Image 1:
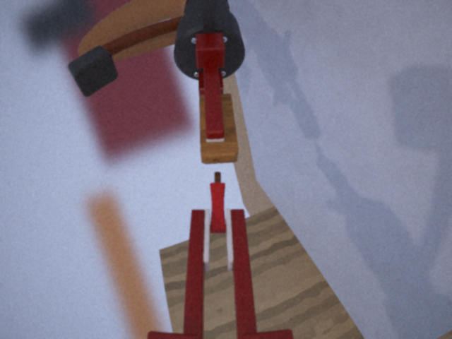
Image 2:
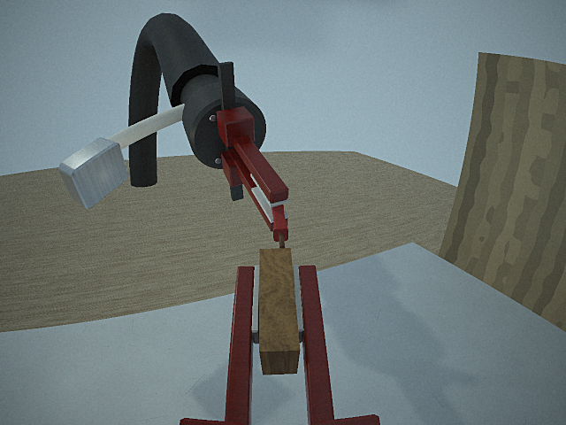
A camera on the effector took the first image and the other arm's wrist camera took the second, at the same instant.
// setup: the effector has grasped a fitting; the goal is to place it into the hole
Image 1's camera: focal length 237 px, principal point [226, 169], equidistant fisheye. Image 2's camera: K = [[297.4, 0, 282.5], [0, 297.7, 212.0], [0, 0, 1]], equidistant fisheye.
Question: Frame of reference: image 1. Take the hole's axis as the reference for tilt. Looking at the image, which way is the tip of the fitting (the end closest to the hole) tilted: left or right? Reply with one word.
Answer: right
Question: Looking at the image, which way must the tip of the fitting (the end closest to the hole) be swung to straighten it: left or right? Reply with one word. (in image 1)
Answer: left
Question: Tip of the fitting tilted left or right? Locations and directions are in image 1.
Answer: Right
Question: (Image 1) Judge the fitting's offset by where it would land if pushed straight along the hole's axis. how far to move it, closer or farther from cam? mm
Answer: closer, 3.2 mm
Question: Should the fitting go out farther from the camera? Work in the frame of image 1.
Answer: No
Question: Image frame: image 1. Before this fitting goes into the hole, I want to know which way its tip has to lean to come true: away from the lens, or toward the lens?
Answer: Toward the lens
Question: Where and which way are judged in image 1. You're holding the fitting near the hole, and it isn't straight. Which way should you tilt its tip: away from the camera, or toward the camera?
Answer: toward
